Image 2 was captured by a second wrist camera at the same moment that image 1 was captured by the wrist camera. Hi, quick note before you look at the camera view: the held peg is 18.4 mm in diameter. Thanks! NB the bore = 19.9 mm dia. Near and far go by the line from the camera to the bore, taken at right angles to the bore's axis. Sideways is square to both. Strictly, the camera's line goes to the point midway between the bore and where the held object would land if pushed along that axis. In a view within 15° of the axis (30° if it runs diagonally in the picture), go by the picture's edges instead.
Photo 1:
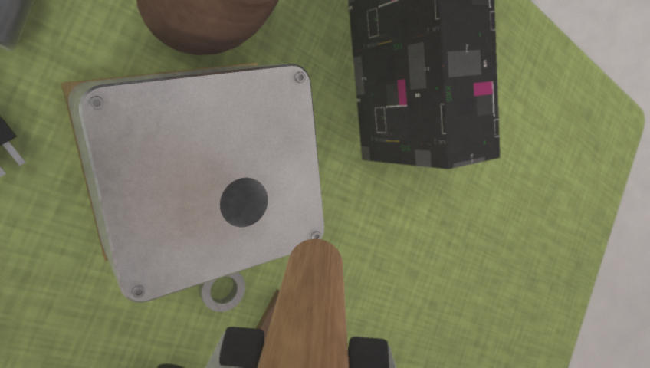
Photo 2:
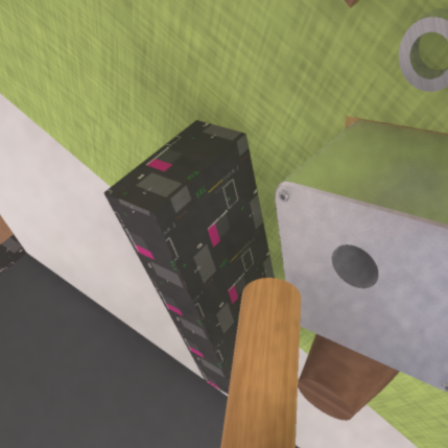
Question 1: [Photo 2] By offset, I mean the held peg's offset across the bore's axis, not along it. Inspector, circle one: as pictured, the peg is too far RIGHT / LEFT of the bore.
Left

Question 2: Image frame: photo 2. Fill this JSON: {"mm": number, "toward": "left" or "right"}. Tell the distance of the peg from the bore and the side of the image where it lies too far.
{"mm": 14.0, "toward": "left"}

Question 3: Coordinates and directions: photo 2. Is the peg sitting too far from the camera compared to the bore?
No

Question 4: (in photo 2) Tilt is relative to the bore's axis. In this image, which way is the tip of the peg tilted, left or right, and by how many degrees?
Left, 30 degrees

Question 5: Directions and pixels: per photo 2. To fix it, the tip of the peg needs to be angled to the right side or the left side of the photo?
It needs to be angled to the right side.

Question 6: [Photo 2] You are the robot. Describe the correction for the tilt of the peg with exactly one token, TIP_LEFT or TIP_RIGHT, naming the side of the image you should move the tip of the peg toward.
TIP_RIGHT
